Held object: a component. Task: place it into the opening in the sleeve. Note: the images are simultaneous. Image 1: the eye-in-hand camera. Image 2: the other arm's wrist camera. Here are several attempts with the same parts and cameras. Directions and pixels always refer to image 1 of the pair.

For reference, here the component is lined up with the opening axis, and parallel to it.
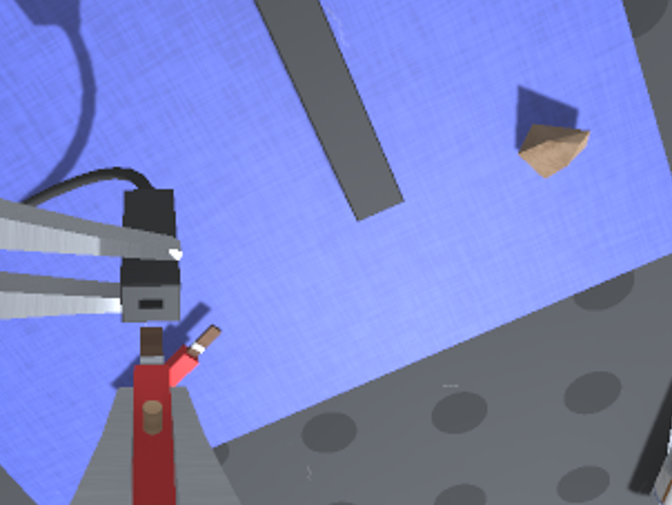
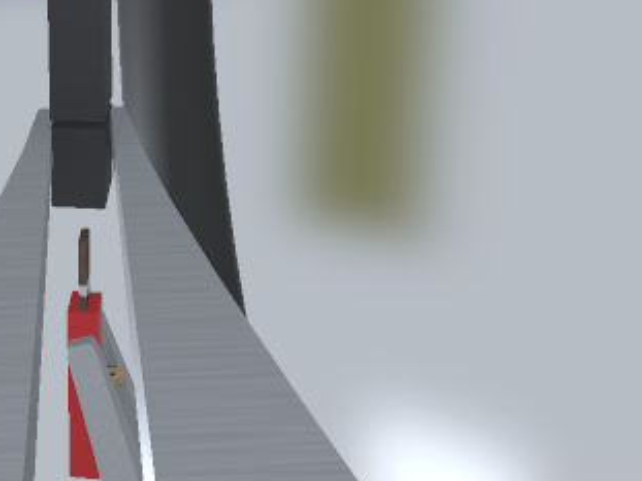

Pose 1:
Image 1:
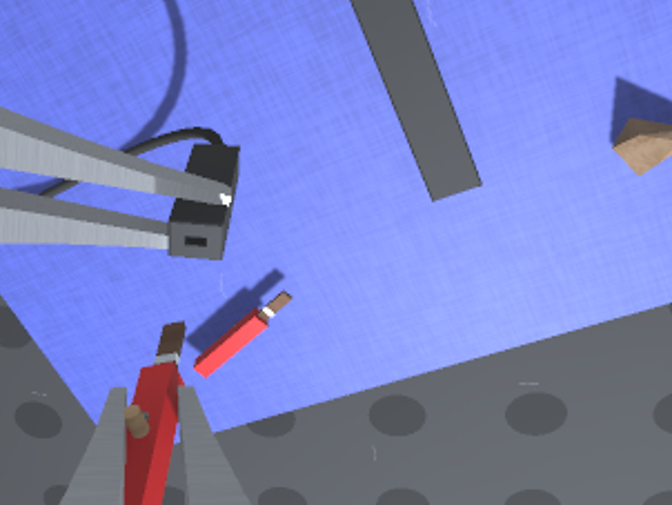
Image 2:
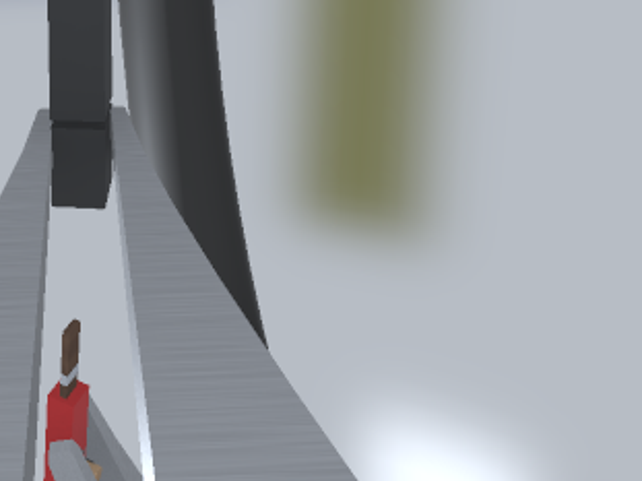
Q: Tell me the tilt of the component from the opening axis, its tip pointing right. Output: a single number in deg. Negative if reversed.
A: -1
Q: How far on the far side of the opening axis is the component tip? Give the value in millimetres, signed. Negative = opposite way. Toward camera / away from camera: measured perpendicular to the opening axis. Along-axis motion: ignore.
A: 2.5
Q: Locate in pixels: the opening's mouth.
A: [195, 241]
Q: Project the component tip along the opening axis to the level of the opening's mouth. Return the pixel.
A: [194, 250]

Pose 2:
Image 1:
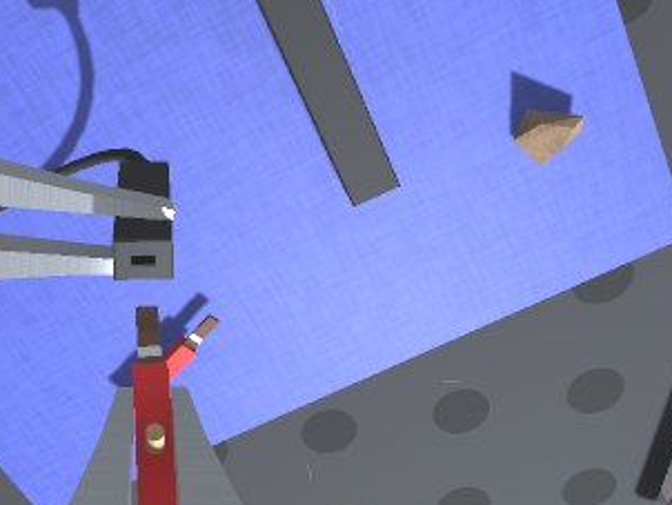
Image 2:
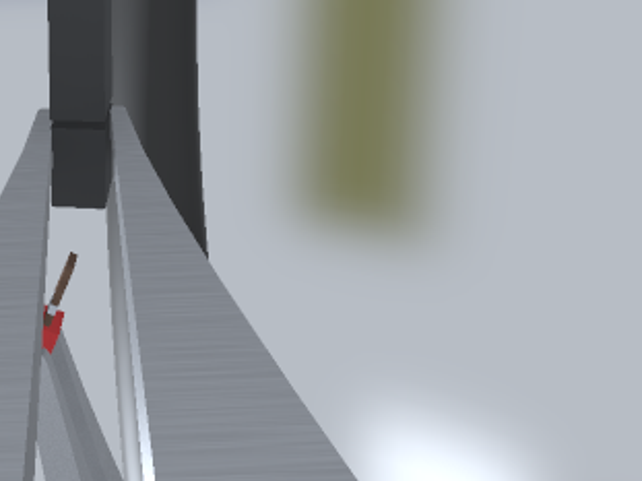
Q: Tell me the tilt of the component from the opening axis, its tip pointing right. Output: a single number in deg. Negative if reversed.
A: -3
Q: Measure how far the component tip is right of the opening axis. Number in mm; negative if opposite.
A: 0.8
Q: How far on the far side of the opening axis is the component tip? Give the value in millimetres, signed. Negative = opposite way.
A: 2.3
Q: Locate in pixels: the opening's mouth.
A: [143, 260]
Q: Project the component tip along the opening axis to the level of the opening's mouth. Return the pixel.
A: [146, 270]
